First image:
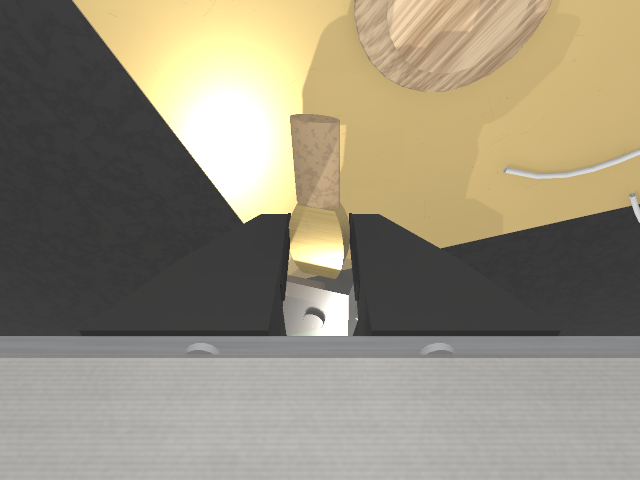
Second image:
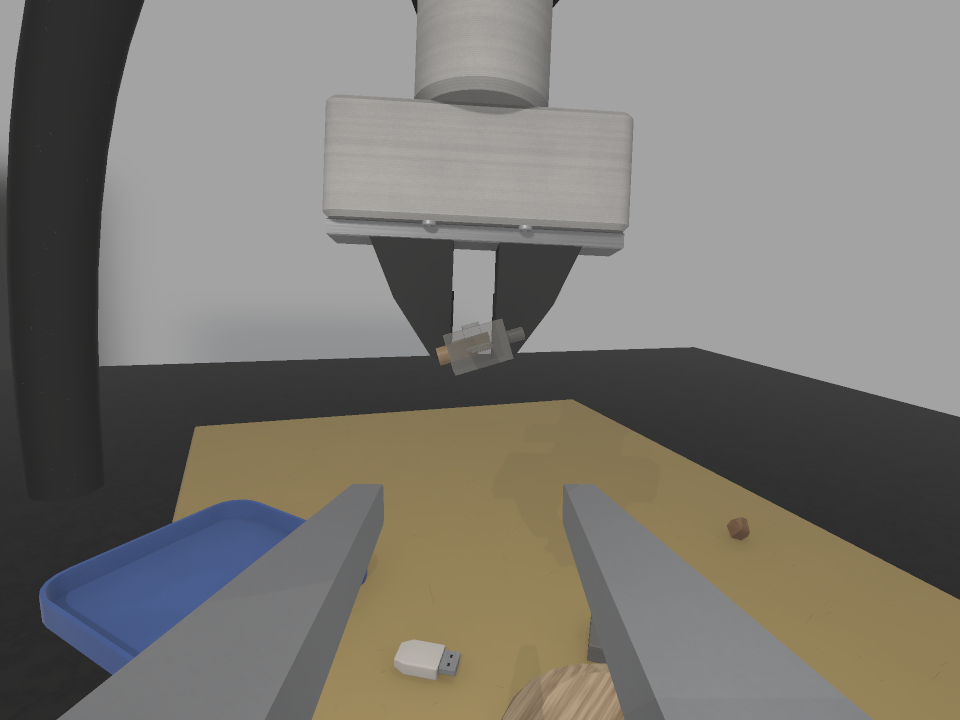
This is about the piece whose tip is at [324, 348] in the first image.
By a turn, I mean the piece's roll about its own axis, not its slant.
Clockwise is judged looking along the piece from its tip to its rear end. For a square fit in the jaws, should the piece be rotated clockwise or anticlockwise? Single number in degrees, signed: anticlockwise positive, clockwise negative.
-18
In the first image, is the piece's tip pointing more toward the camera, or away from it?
away
